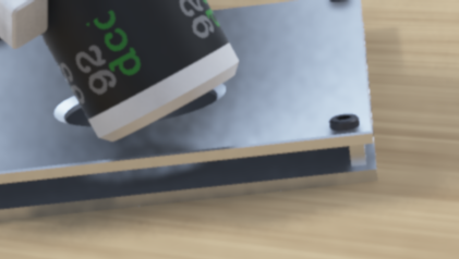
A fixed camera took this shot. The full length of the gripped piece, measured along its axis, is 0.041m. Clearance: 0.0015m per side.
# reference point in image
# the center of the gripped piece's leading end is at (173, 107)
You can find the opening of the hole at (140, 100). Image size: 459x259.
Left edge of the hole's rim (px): (62, 111)
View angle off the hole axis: 75°
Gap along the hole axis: 8.0 mm
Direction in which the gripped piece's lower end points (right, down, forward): [0.47, 0.87, 0.15]

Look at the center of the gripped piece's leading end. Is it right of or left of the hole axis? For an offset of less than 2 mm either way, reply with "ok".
Right

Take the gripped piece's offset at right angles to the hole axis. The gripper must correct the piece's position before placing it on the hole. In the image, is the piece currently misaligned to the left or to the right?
To the right
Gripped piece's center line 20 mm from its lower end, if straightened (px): (158, 10)

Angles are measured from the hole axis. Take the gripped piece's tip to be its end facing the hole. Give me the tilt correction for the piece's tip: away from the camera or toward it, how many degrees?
Away from the camera, 13°

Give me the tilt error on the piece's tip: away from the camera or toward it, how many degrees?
Toward the camera, 13°
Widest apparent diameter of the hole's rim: 155 px
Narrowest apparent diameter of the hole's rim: 40 px
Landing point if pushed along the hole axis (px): (179, 145)
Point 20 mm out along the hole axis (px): (126, 13)
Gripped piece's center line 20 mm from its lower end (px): (125, 19)

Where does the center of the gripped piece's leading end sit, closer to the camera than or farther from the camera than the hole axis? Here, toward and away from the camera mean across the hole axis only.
Closer

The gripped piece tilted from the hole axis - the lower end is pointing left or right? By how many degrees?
Right, 20°
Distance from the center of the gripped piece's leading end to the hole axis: 40.6 mm
